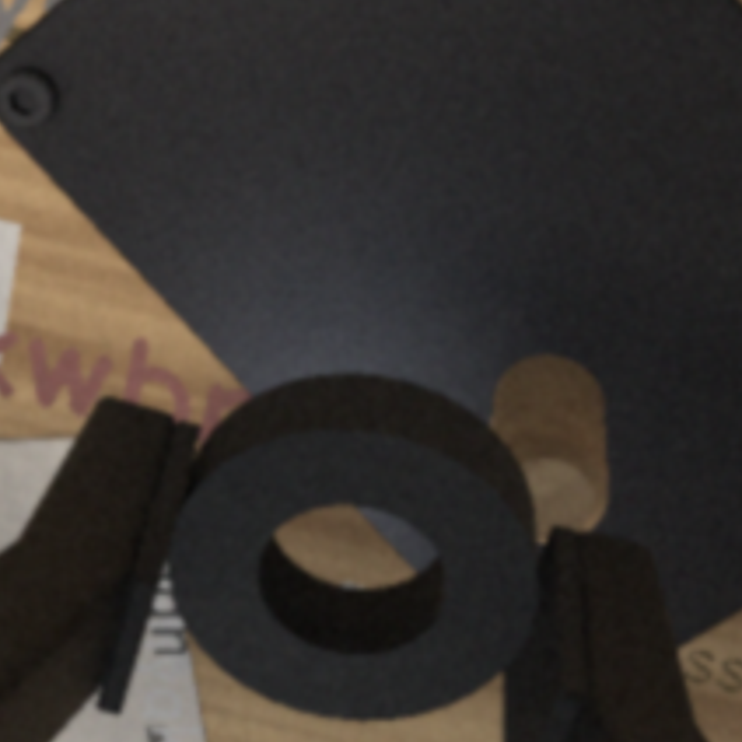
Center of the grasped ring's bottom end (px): x=358, y=517
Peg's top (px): x=547, y=499
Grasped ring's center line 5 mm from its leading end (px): x=354, y=558
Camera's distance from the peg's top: 15.6 cm
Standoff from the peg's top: 12 mm
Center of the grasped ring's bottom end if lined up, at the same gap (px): x=545, y=585
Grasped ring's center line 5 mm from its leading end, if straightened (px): x=351, y=554
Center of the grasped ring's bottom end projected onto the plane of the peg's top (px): x=375, y=437

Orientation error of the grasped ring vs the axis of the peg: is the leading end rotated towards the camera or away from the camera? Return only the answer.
Towards

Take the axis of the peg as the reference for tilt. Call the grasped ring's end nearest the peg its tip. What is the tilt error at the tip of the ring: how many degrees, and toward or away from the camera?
5.3° toward the camera

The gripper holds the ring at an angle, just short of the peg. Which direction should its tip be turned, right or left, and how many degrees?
Right, 3.1 degrees

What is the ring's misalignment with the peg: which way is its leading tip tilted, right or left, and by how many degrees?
Left, 3.1 degrees

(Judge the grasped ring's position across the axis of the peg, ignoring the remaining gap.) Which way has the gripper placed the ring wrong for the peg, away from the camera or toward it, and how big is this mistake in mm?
Toward the camera, 4 mm.

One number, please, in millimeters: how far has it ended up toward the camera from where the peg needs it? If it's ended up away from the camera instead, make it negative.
+4 mm
